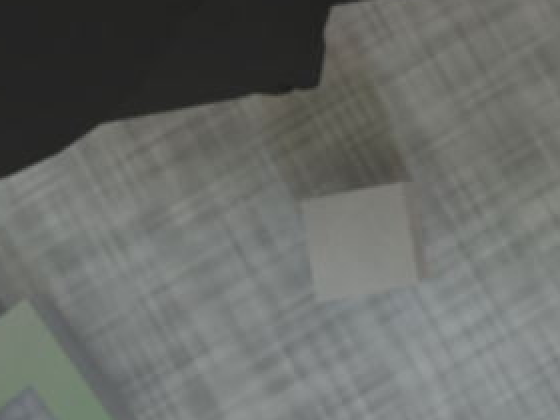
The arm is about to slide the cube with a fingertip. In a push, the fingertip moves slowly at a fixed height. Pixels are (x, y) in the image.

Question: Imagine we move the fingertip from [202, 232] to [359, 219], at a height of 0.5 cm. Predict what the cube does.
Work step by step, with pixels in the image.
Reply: In the image, it goes mostly right.
The center of mass is at [367, 239]. Projected to the push's height, it's at [372, 237].
The push's line passes above the center of mass.
Pushing right, above the center of mass, turns it clockwise.
Answer: It slides, and turns clockwise by about 35° (seen from above).
